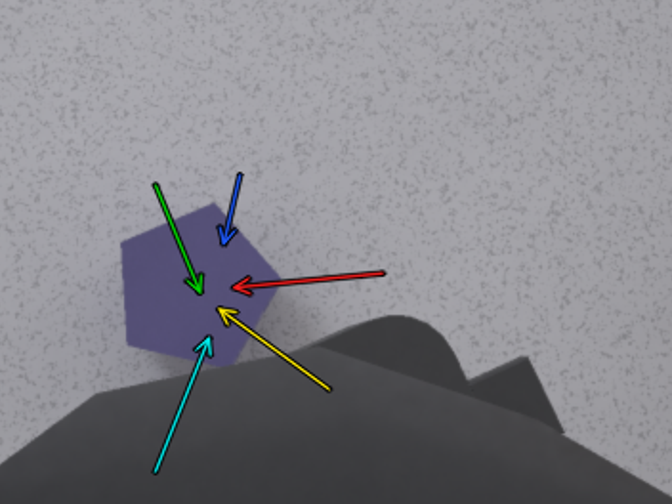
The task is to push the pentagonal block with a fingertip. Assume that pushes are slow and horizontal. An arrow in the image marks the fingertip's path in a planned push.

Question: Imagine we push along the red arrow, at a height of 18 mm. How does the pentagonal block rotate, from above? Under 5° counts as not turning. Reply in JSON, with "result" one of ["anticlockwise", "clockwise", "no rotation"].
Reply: {"result": "no rotation"}
